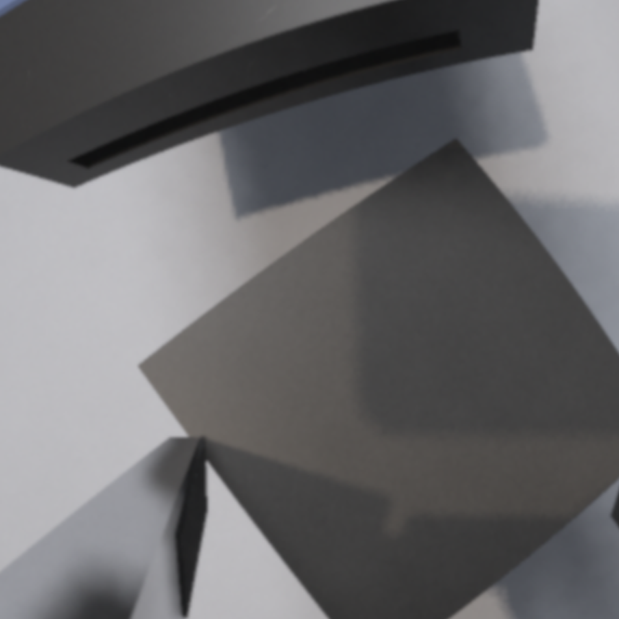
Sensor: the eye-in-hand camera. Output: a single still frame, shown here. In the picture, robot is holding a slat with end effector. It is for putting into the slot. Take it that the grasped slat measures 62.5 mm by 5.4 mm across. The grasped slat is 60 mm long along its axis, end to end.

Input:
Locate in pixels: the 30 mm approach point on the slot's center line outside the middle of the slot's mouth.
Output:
(289,288)
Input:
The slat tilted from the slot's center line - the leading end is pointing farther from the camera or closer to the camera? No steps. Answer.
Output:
farther
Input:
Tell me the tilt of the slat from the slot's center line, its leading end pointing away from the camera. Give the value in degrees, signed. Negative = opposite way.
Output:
3.7
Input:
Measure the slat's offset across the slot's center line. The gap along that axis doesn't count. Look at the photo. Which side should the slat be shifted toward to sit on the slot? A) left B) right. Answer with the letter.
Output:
A
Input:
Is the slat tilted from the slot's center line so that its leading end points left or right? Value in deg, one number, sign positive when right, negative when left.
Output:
-25.8
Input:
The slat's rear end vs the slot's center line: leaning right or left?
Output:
right
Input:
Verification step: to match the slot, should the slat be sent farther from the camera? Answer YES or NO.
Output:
NO
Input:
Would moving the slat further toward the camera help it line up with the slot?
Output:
Yes
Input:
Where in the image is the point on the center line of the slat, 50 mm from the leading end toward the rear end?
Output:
(494,502)
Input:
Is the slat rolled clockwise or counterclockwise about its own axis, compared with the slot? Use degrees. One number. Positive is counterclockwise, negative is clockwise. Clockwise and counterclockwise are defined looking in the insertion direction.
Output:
-18.9
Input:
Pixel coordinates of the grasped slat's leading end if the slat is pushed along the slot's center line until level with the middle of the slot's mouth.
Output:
(274,117)
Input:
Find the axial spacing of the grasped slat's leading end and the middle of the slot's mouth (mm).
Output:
22.5 mm
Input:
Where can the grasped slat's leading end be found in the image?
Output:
(302,246)
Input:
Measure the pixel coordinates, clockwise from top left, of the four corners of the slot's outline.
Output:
(66,161), (459,29), (461,49), (88,168)
